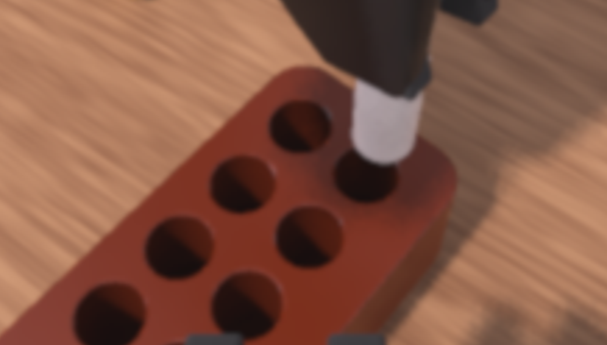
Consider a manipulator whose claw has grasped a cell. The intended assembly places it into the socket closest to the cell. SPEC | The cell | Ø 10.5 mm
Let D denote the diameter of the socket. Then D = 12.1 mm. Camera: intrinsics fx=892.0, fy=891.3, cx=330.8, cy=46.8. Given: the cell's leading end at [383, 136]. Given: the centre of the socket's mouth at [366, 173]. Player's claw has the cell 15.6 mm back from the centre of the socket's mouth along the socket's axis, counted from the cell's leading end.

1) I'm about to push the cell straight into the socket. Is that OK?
No. Shift the cell 2.3 mm left and 1.0 mm away from the camera. Then guide it straight in.
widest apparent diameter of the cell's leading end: 60 px
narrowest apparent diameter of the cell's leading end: 51 px
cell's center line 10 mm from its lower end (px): [387, 104]
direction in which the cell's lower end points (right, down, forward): [-0.02, 0.59, 0.81]
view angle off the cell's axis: 31°
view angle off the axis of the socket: 28°
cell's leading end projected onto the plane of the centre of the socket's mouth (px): [378, 179]
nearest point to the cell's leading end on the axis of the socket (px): [370, 129]
